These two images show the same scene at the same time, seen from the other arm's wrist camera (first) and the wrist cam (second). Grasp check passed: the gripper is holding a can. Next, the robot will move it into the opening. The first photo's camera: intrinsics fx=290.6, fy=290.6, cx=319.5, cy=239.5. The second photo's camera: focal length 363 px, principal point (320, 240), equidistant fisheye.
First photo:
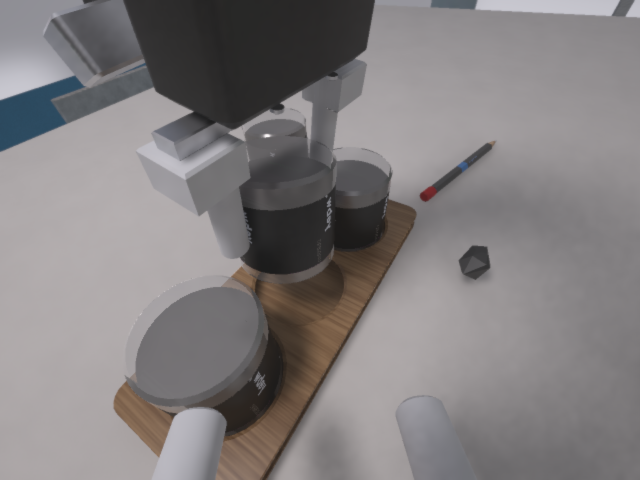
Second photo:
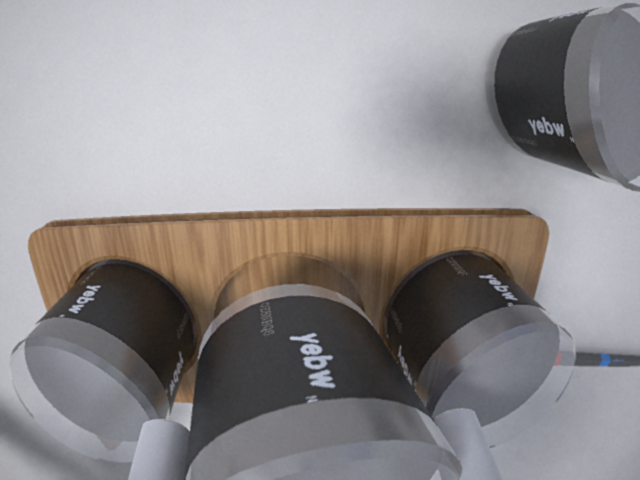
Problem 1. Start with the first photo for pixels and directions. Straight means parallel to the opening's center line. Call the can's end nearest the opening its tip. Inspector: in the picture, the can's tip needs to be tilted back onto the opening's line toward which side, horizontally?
Right
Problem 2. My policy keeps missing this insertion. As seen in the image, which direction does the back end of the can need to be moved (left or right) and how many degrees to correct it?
Left, 3.2 degrees
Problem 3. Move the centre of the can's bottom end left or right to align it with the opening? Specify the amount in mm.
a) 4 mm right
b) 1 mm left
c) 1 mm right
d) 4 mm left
a
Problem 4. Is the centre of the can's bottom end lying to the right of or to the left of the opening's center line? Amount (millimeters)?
Left, 4 mm
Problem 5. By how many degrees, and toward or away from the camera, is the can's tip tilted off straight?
7.2 degrees, toward the camera.
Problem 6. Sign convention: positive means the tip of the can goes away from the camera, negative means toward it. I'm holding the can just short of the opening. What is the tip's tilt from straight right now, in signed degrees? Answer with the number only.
-7.2
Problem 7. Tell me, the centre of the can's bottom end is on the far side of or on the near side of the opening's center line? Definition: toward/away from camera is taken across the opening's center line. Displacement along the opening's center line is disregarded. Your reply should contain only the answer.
Far side
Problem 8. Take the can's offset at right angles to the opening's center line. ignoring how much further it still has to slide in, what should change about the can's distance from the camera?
make it closer
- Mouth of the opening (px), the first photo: (299, 282)
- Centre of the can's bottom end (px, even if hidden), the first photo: (287, 250)
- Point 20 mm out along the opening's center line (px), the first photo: (296, 263)
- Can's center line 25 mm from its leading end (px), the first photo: (283, 217)
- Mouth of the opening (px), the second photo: (289, 327)
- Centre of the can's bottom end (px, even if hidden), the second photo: (289, 362)
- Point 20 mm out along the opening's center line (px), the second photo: (289, 359)
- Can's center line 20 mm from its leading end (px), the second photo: (299, 404)
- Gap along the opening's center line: 29 mm
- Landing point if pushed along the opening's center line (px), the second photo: (289, 314)
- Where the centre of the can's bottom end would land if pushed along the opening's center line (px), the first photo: (292, 278)
